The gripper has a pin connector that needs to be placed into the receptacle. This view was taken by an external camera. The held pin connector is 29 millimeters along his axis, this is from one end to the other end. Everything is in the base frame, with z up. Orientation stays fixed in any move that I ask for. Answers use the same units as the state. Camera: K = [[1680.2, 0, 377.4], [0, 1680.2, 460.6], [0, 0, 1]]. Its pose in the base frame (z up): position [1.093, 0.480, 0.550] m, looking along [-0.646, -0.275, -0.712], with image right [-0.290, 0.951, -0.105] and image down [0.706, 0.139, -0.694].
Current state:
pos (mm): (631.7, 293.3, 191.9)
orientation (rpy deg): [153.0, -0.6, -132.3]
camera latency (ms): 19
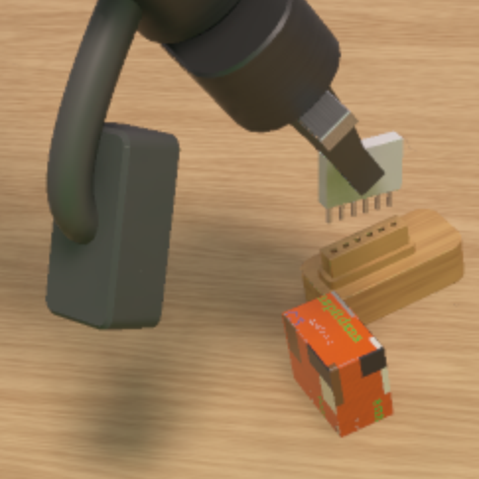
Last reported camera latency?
19 ms
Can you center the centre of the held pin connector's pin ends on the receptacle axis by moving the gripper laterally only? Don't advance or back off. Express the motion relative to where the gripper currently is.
(0.0, 0.3, 0.0)
